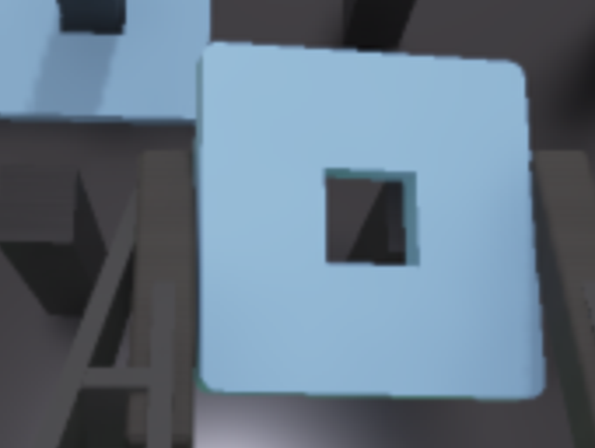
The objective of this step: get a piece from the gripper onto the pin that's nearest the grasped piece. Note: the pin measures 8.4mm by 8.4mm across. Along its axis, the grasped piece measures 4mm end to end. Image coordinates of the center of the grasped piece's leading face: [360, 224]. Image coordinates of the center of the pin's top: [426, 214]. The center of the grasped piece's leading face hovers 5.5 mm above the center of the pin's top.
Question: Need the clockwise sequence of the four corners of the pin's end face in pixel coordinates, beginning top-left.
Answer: [387, 175], [464, 177], [466, 254], [387, 252]
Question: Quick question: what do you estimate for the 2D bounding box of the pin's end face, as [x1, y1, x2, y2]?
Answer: [387, 175, 466, 254]
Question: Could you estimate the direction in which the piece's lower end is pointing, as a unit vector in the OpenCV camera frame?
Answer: [-0.20, 0.30, 0.93]
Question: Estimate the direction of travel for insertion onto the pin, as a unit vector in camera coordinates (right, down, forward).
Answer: [0.00, 0.31, 0.95]
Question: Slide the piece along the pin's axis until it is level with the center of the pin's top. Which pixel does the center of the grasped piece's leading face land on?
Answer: [355, 235]
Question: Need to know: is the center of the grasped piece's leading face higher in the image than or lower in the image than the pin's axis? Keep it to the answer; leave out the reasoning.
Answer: Lower
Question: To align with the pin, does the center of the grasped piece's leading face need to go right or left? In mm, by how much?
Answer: Right, 8 mm
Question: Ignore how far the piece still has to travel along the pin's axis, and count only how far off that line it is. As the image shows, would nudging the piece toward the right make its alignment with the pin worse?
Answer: No
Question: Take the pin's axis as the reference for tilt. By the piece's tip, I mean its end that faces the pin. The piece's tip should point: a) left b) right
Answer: b
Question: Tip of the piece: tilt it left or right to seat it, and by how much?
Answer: Right by 12°
